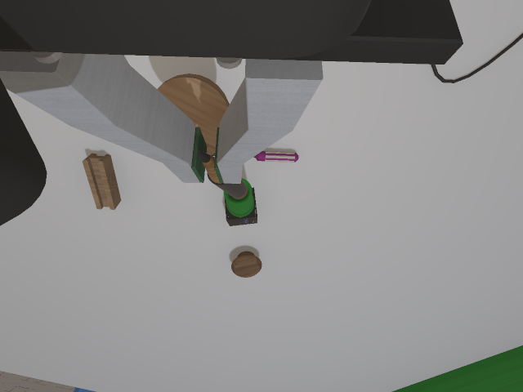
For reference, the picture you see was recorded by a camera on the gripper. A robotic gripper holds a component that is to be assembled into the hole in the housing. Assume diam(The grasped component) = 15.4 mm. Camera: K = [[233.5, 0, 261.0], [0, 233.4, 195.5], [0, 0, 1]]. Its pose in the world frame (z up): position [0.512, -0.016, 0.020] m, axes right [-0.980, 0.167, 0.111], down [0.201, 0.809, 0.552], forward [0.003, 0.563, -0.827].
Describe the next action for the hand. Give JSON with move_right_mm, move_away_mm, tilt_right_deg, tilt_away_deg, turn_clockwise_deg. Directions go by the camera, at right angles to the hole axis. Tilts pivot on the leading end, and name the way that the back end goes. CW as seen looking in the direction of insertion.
{"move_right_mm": -1.1, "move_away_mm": 8.5, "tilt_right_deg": 7, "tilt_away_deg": 8, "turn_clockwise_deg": 0}
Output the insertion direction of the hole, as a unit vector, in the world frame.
[0.09, 0.77, -0.63]
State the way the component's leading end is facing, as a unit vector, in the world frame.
[-0.04, 0.68, -0.73]
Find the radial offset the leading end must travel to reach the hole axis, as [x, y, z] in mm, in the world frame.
[1.4, -5.4, -6.5]
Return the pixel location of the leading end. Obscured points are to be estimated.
(238, 190)
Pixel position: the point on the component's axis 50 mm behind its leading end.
(226, 178)
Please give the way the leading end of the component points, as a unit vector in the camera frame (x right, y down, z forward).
[0.07, 0.14, 0.99]
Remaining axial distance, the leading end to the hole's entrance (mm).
Hard to tell at this size: about 13 to 38 mm. A closer look would settle it.
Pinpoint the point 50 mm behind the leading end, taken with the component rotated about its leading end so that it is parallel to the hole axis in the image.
(234, 166)
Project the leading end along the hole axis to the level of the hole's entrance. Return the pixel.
(240, 198)
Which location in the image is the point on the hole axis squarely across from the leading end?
(235, 181)
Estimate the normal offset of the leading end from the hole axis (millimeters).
8.6 mm
